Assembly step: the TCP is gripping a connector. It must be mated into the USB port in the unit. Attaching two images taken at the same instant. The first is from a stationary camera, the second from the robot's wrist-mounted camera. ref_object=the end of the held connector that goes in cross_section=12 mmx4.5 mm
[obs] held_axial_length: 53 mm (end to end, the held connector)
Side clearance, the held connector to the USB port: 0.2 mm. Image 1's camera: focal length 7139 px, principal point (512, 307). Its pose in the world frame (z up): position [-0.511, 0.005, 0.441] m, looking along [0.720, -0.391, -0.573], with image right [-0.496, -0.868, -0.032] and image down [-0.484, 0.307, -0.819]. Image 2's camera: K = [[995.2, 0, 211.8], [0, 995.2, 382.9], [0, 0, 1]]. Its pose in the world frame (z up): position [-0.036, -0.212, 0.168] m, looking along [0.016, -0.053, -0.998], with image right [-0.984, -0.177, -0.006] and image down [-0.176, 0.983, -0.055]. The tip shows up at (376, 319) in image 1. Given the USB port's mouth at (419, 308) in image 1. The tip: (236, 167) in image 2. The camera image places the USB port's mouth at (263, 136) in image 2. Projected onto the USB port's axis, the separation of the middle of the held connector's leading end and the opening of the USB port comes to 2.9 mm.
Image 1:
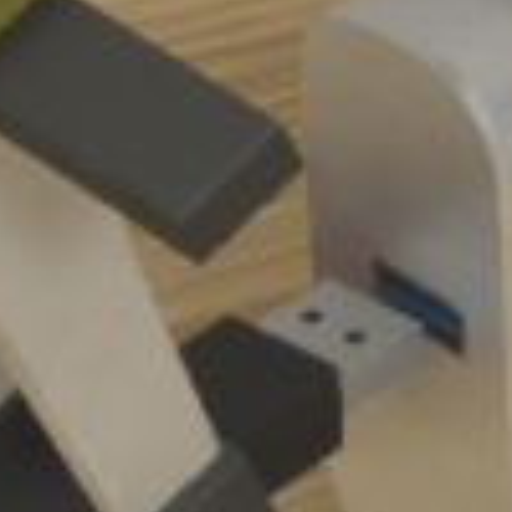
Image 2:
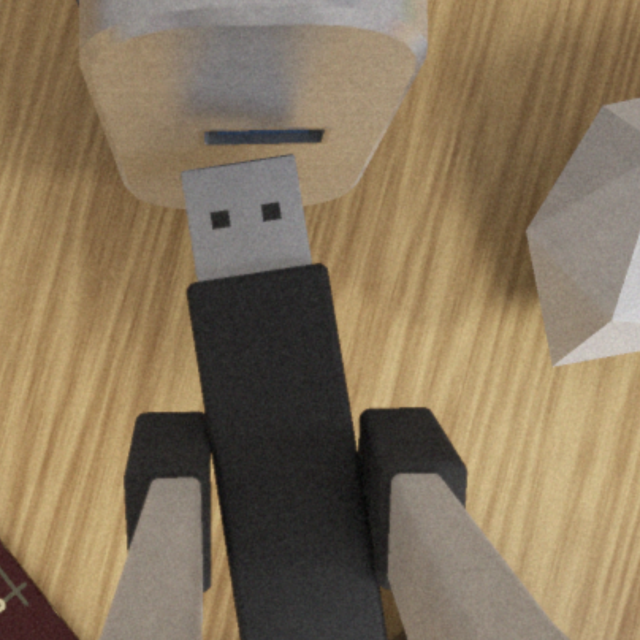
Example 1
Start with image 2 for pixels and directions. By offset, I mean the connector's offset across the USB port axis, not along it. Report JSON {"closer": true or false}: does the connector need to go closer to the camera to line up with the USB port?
{"closer": true}
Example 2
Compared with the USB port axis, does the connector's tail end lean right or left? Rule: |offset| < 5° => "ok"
Right
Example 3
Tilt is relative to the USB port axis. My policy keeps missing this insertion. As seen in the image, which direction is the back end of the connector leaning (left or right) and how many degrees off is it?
Right, 8 degrees
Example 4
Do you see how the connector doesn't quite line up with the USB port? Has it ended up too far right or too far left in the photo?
It's ended up too far left.
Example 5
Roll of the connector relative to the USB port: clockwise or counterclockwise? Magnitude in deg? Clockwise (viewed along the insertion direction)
0°
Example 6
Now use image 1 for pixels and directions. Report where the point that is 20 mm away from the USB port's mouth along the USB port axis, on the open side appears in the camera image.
(250, 396)
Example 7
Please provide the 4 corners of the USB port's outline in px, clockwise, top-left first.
(374, 258), (462, 314), (464, 358), (376, 302)
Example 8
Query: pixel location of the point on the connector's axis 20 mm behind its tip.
(227, 419)
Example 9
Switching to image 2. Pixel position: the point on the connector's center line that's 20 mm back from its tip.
(266, 354)
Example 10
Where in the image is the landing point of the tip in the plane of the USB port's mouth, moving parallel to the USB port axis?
(236, 140)
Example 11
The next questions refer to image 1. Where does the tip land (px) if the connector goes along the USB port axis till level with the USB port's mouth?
(399, 306)
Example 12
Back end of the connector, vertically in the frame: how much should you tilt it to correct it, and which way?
5°, up
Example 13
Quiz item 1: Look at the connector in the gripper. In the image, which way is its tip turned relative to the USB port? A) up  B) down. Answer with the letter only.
A
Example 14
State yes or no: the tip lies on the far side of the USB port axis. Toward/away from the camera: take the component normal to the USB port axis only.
Yes
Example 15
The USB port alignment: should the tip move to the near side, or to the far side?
Near side
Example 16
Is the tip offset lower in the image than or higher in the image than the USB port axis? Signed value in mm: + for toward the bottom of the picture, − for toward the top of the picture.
-1.0
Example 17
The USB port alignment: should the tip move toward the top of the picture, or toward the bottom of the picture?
Down
